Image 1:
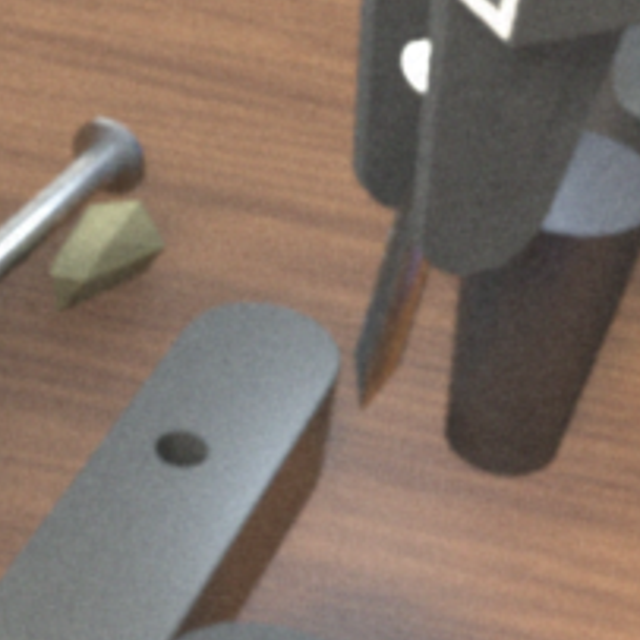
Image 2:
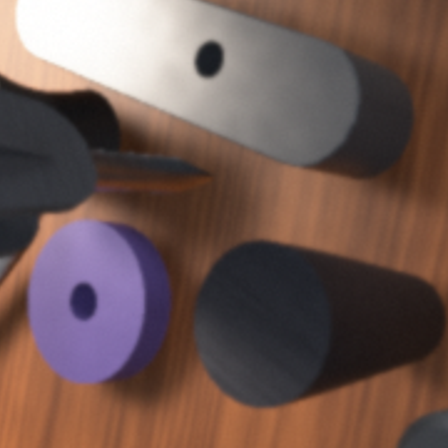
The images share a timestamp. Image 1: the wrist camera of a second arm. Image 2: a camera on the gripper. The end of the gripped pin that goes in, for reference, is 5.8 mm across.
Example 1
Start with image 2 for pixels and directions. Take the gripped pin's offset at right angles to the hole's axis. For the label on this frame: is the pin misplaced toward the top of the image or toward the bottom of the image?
Bottom
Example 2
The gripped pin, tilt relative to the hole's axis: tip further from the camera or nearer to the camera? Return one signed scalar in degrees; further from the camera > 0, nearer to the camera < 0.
-4
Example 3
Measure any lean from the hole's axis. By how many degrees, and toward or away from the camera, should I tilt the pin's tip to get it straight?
4 degrees, away from the camera.
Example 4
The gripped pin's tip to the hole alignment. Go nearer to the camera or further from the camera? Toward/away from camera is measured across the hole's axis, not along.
Further
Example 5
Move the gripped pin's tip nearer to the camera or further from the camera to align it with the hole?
Further
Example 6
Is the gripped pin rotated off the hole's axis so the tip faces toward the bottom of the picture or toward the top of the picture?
Up
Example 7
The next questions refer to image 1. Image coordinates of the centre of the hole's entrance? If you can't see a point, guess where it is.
[181, 449]
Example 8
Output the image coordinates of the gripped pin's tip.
[362, 406]
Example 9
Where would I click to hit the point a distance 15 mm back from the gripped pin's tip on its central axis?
[389, 319]
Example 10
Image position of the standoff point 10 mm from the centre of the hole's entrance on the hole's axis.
[189, 387]
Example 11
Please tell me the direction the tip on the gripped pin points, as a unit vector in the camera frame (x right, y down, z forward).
[-0.08, 0.67, 0.74]
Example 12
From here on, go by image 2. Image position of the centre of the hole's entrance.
[209, 59]
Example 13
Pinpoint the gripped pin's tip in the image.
[212, 177]
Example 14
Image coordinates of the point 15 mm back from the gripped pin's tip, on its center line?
[145, 173]
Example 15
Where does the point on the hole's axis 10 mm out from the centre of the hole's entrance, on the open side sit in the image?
[171, 46]
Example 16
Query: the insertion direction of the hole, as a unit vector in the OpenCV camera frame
[0.55, 0.02, 0.83]
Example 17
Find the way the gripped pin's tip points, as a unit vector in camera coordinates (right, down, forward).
[0.63, -0.04, 0.78]
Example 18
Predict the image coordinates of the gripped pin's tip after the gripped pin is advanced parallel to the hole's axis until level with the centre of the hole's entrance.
[230, 180]
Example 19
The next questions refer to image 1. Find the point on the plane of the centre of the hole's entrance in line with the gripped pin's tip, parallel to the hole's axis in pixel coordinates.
[357, 435]
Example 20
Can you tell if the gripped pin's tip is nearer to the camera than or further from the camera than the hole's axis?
Further
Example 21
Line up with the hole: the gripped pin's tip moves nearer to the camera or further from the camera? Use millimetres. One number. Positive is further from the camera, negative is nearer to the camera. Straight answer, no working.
-7.4
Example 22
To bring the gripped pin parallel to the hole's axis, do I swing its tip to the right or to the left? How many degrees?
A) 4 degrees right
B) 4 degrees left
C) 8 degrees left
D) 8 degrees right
A
